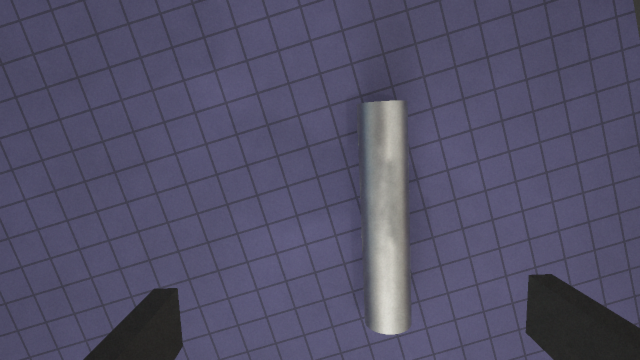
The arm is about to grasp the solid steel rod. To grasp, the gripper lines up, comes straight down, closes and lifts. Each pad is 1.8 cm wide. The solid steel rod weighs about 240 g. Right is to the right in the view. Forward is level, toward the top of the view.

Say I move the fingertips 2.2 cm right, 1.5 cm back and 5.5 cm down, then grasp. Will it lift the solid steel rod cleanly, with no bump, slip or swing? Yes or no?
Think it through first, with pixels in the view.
Open fingertips: (277, 284) and (500, 275)
Their height above the table: 0.4 cm
Way in: clear.
The fingers overlap it by 1.6 cm from their tips.
Width at the pads: 2.0 cm
Once gripped, the pads press on it head-on.
Weight: about 240 g
Center of mass: (385, 216), 3.1 cm horizontally from the middle of where it's gripped
The pads can hold that.
Answer: Yes

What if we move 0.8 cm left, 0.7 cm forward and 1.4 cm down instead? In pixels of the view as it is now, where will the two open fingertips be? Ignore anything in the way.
(170, 275) and (478, 264)

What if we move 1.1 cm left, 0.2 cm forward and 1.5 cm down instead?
(165, 287) and (467, 276)

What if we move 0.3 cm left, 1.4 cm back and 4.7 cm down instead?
(216, 289) and (452, 280)

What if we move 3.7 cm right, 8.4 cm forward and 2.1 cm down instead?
(306, 35) and (621, 26)
